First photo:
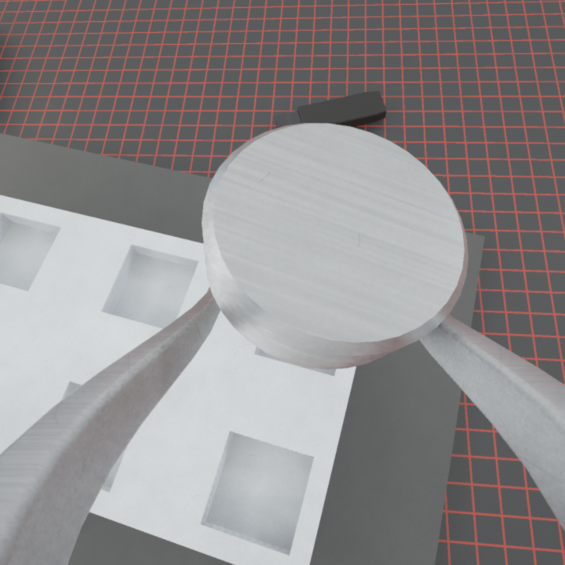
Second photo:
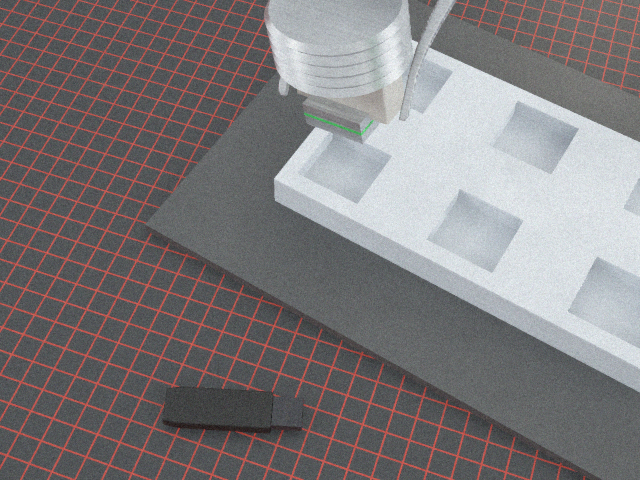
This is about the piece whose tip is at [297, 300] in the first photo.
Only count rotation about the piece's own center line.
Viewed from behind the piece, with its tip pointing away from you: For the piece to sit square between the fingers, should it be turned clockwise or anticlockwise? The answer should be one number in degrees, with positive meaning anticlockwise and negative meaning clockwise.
18.9
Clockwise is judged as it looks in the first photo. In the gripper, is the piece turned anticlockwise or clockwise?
Clockwise
